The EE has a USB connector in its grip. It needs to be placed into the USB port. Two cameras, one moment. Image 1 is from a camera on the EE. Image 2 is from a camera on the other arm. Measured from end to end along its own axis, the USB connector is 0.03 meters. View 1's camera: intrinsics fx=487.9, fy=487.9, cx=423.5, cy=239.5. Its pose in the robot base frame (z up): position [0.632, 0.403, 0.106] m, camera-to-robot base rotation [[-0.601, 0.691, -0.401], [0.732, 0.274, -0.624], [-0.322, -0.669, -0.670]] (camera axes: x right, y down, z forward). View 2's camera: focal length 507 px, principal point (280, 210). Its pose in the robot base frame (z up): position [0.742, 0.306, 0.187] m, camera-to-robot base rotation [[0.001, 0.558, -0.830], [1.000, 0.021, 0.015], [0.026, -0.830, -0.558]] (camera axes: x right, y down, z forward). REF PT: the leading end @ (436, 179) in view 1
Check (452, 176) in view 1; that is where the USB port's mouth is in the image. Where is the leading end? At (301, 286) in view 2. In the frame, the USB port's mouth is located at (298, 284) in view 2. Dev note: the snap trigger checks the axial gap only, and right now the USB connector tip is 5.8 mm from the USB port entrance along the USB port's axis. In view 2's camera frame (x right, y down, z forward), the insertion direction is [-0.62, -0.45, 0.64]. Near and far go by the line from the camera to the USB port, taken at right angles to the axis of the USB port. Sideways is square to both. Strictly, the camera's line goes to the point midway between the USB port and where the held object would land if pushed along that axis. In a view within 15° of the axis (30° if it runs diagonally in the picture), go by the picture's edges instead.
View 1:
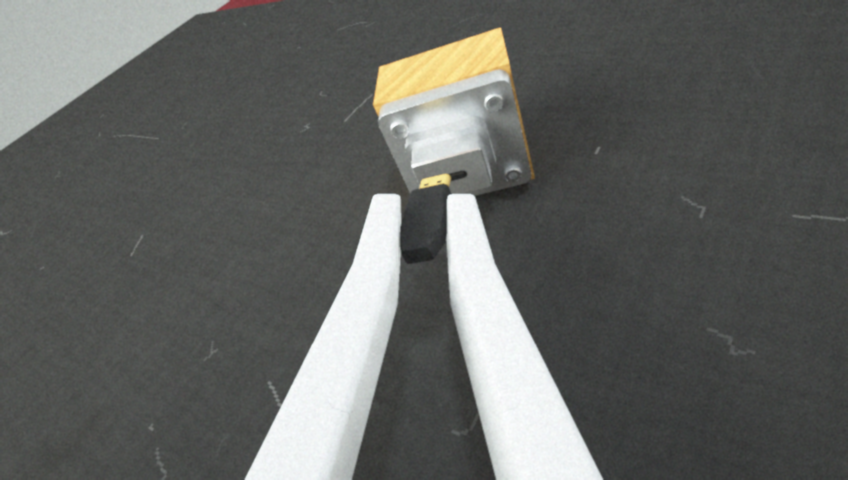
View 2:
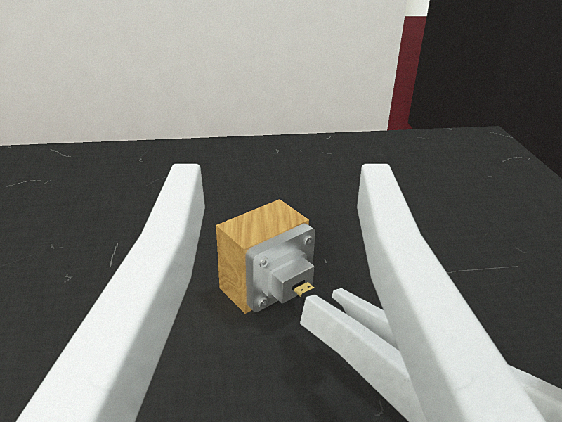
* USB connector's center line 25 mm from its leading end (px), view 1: (420, 241)
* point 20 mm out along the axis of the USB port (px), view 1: (454, 226)
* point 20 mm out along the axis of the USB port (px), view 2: (327, 308)
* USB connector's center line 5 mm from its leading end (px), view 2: (307, 292)
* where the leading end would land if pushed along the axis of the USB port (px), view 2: (293, 280)
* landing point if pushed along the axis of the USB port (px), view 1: (436, 166)

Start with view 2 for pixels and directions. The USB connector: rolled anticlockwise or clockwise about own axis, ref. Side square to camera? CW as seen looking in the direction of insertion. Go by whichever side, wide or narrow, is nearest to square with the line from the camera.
clockwise

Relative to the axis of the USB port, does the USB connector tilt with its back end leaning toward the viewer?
yes

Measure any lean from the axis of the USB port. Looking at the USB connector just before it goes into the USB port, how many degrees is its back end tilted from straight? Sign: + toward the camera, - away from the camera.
+9°

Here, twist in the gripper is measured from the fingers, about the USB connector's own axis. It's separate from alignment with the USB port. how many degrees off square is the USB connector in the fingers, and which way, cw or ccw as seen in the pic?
21° ccw

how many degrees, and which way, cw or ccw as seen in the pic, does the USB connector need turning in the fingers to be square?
21° cw

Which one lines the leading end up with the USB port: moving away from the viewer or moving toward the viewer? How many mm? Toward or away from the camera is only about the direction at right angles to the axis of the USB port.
away, 5.8 mm
